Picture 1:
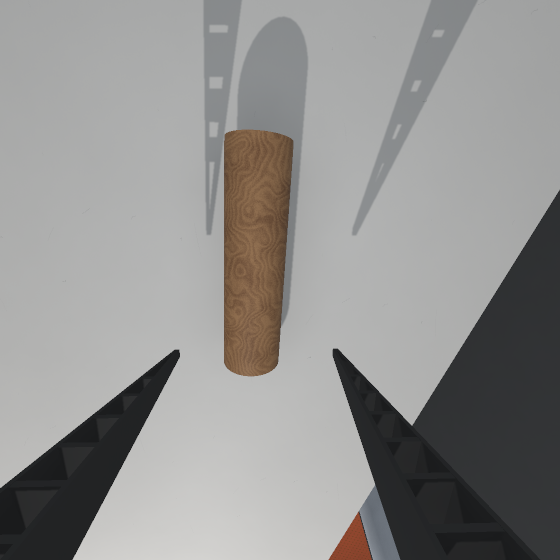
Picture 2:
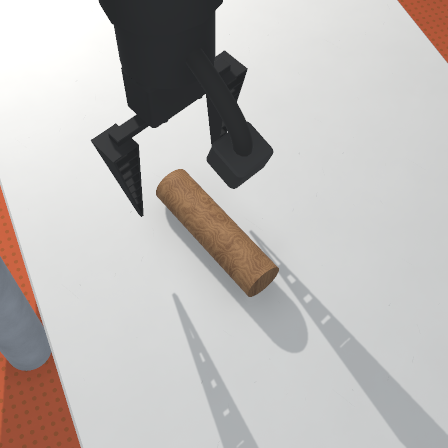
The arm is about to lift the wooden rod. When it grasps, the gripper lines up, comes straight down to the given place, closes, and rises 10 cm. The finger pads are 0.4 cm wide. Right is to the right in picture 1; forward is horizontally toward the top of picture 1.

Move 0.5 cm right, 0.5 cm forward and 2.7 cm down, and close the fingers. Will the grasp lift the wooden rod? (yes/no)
yes

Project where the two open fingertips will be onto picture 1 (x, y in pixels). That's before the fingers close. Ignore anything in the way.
(200, 323) and (331, 322)

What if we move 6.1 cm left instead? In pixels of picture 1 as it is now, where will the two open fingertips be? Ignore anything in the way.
(69, 354) and (225, 353)

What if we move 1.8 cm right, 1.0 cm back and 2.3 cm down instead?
(221, 346) and (350, 345)
